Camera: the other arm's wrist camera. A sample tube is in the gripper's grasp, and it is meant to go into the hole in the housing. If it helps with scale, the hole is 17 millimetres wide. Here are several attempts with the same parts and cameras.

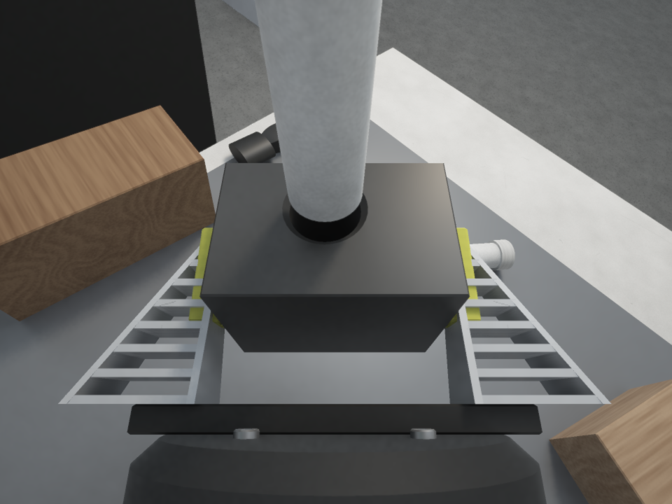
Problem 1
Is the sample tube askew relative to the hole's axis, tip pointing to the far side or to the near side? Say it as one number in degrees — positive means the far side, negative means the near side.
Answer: 0
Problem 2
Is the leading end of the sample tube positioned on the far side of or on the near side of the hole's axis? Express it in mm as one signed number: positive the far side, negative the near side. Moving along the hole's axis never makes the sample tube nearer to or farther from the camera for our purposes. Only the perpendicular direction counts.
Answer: 0.2
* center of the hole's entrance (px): (325, 207)
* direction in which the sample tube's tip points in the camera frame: [0.00, 0.50, 0.86]

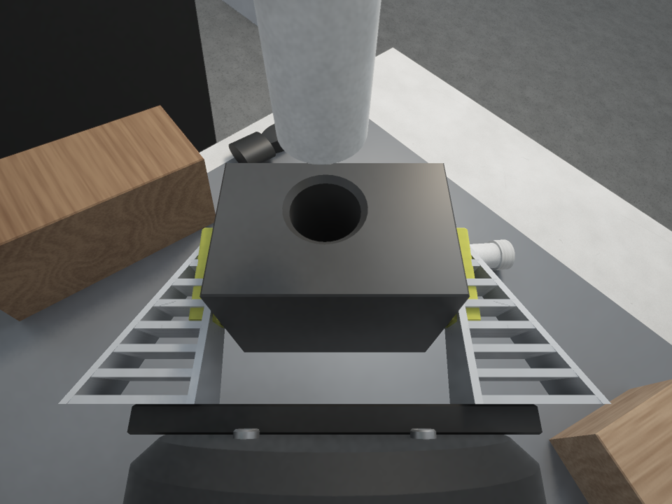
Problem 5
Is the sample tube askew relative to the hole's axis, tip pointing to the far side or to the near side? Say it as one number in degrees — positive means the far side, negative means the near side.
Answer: 0
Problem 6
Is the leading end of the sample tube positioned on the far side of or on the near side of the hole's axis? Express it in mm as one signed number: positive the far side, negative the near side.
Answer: 0.2
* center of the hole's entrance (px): (325, 207)
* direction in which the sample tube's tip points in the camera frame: [0.00, 0.51, 0.86]

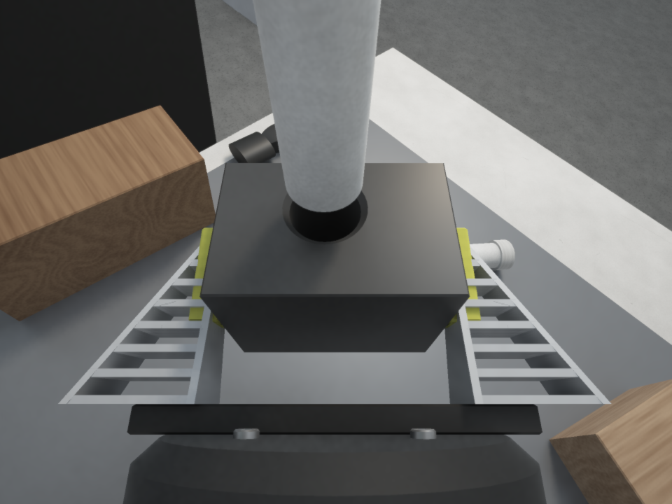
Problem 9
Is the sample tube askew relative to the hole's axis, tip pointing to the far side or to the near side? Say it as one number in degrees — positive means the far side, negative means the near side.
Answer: 0
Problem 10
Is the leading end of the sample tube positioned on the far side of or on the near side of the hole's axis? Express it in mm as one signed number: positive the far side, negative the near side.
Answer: 0.0
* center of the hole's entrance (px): (325, 207)
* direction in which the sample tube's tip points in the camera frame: [0.00, 0.50, 0.86]

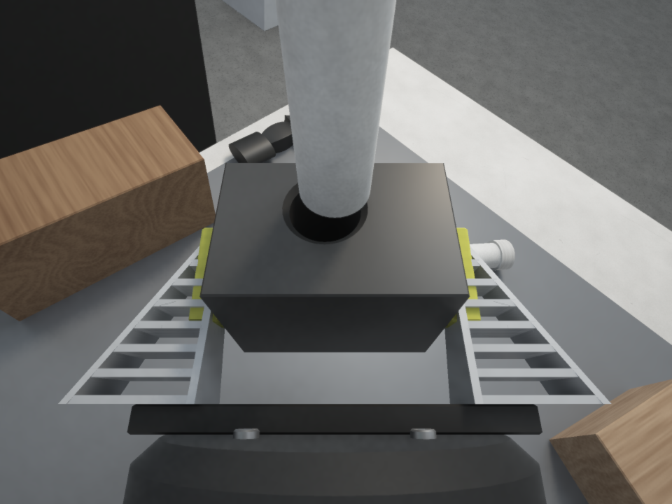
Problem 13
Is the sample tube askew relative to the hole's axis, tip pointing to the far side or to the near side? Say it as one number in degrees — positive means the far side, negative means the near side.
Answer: 0
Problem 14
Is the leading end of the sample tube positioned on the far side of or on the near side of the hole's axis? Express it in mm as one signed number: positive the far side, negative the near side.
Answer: 3.1
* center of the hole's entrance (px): (325, 207)
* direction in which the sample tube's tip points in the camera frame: [0.00, 0.50, 0.87]

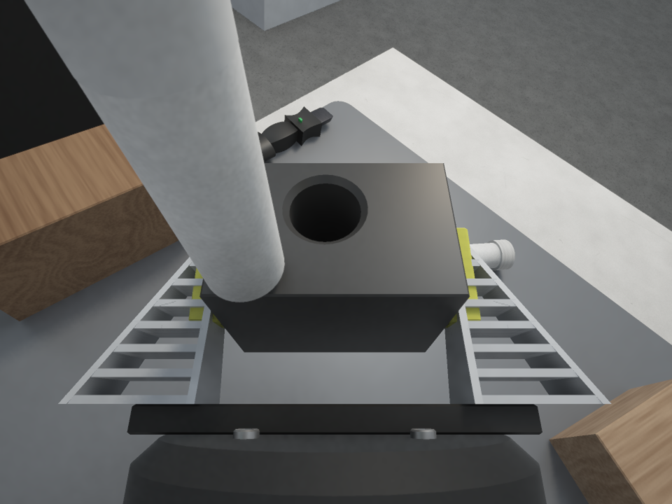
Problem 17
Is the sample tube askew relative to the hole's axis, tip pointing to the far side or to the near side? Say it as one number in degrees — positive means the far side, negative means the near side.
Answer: -1
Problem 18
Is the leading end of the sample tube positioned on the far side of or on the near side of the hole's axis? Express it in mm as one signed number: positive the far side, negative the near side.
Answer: -12.1
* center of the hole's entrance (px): (325, 207)
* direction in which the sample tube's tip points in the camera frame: [-0.01, 0.52, 0.85]
